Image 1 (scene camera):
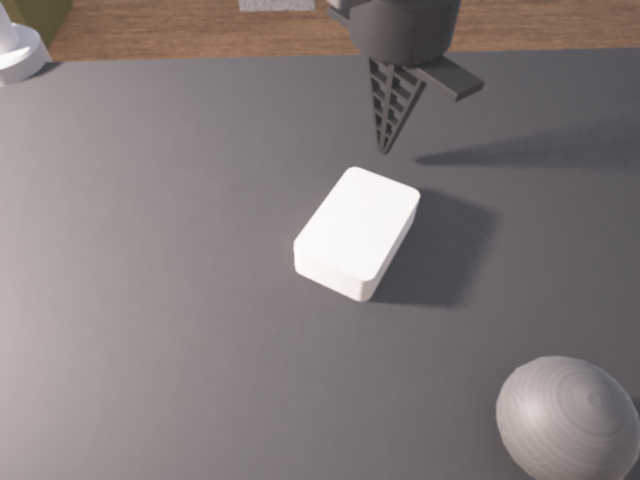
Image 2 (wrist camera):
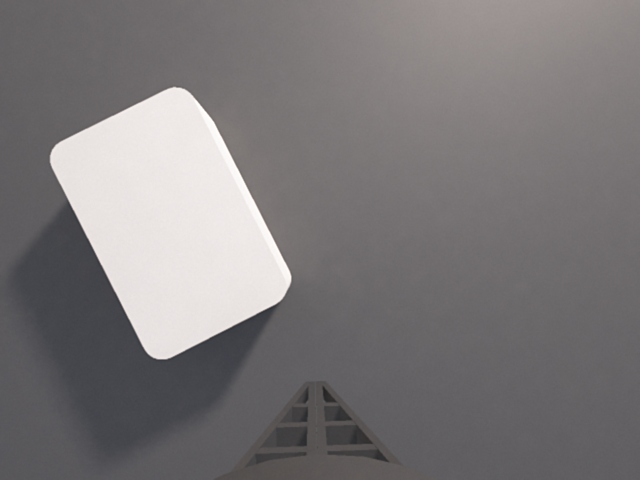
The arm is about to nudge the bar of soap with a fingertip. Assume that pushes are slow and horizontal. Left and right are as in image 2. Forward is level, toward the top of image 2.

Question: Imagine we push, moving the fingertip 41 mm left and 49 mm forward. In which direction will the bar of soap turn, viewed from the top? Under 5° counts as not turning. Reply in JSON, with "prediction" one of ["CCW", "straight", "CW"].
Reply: {"prediction": "straight"}
